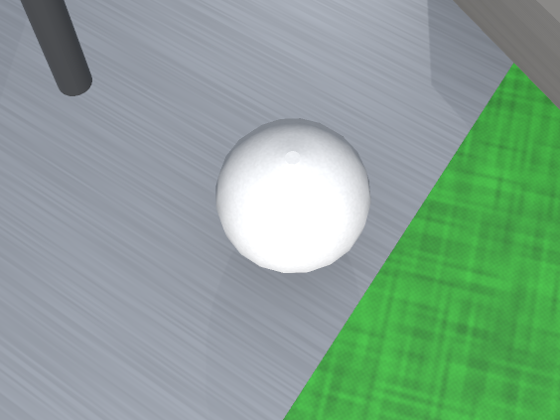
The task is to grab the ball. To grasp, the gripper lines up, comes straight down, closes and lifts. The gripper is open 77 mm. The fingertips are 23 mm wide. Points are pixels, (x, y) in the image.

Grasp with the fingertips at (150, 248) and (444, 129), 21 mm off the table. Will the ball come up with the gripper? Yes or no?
Yes
